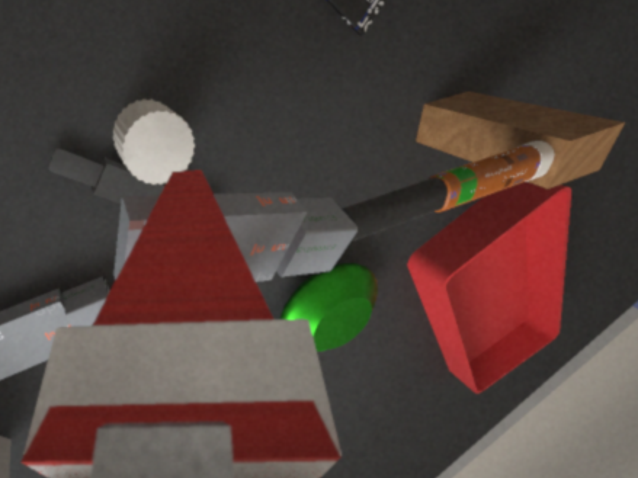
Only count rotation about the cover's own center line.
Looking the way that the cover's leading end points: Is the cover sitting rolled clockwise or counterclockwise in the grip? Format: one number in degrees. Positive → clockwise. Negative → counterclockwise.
0

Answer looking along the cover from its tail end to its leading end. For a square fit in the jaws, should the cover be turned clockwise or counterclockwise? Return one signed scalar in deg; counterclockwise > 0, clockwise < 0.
0
